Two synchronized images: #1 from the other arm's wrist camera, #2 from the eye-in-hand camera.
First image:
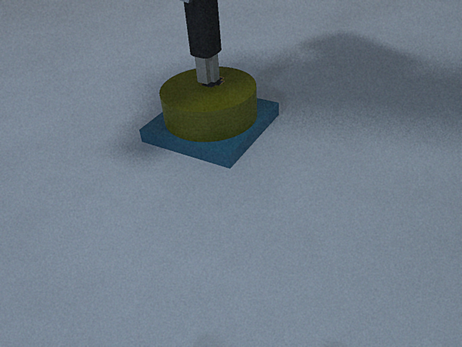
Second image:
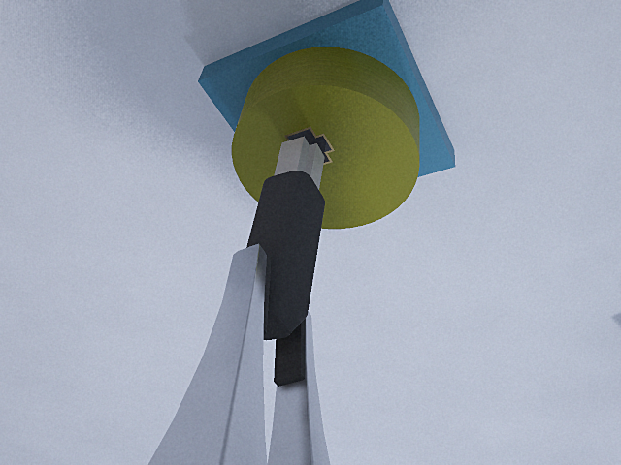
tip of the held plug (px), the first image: [208, 79]
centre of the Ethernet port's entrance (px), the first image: [212, 81]
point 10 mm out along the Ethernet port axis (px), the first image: [210, 64]
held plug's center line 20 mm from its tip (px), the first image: [205, 43]
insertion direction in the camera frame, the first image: [0.07, 0.78, 0.62]
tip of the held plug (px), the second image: [302, 154]
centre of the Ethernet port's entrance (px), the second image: [308, 148]
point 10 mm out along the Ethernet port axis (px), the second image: [303, 173]
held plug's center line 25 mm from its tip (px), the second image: [288, 221]
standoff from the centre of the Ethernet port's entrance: 1 mm
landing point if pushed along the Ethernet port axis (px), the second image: [303, 151]
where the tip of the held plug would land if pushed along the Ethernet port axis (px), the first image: [209, 81]

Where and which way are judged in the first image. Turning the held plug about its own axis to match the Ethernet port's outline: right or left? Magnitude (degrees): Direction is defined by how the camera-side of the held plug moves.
2.3° right

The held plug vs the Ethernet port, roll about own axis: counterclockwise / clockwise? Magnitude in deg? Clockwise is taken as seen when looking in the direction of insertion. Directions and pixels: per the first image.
2.3° clockwise

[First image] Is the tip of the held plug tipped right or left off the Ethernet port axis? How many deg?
0.3° left

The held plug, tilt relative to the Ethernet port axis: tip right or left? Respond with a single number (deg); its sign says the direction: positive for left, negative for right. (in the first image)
0.3

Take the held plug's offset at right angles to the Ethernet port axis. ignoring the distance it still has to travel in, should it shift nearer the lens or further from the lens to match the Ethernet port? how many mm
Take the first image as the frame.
nearer the lens, 1 mm
